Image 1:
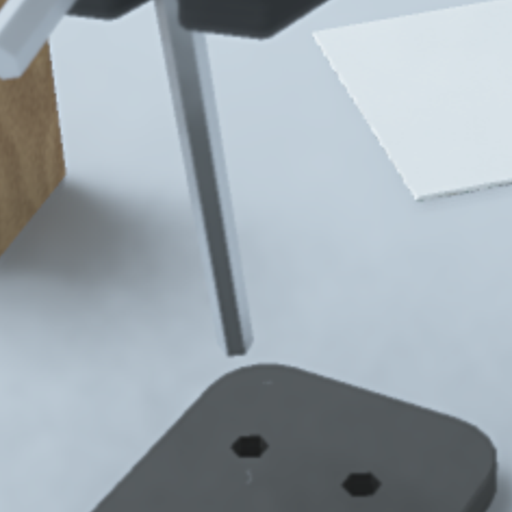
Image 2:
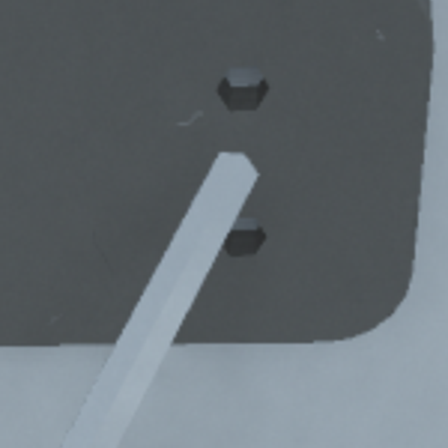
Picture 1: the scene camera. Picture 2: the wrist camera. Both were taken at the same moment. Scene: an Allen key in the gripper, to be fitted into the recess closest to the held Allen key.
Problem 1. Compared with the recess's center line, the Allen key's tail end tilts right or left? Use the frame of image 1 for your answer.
Left

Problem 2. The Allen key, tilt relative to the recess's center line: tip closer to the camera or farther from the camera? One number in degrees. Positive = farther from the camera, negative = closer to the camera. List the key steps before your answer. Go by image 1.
If it were straight, the Allen key would be seen about 53° from end-on
It's seen about 35° from end-on
Its tail end leans 53 - 35 = 18° closer to the camera, so its tip points farther from the camera
So: 18

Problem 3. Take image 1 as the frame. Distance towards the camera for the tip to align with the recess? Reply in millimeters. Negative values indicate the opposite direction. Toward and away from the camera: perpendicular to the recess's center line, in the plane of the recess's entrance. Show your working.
Image 1: tip at (236, 344), recess at (249, 446)
Image 2: tip at (235, 170), recess at (242, 89)
Let g be the gap along the axis, d the offset away from image 1's camera, and s the offset to the right in image 1
s ≈ -0.7 mm
In image 1 it looks 12.1 mm out along the axis: 0.77 g + 0.64 d = 12.1
In image 2 it looks 6.4 mm out along the axis: 0.46 g - 0.54 d + 0.7 s = 6.4
Solving: g = 15.4 mm, d = 0.4 mm
So: 0.4

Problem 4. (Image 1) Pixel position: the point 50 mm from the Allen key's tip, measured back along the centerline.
(185, 53)

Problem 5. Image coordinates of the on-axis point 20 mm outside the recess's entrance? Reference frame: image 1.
(239, 314)

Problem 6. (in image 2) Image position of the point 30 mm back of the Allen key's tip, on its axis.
(104, 417)

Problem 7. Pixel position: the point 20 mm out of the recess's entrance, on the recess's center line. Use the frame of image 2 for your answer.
(233, 207)

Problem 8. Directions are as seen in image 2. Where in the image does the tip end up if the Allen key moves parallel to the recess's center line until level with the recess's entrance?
(242, 80)

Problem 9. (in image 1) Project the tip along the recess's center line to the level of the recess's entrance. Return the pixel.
(244, 444)

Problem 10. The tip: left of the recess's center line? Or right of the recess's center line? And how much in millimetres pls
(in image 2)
Left, 0.1 mm
